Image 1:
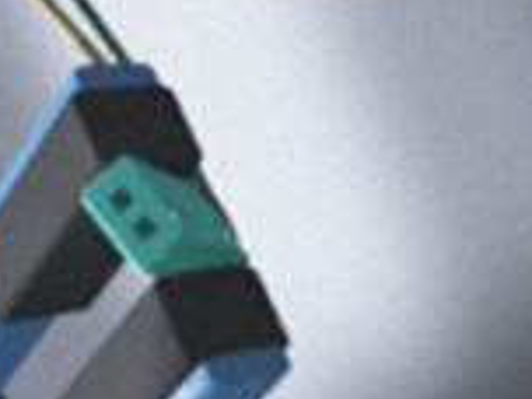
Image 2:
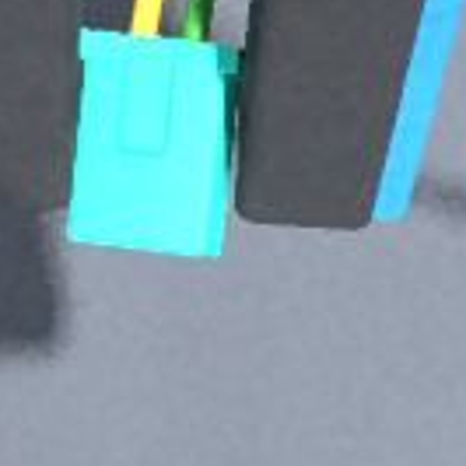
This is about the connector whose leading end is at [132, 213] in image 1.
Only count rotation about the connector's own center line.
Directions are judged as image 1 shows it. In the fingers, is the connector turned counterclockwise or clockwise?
counterclockwise
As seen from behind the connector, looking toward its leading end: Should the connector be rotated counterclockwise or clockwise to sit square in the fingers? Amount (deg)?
counterclockwise, 13 degrees
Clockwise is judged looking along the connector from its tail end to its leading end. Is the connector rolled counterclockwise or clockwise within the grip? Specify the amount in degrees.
clockwise, 13 degrees
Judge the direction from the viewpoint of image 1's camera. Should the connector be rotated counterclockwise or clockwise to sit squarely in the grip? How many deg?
clockwise, 13 degrees
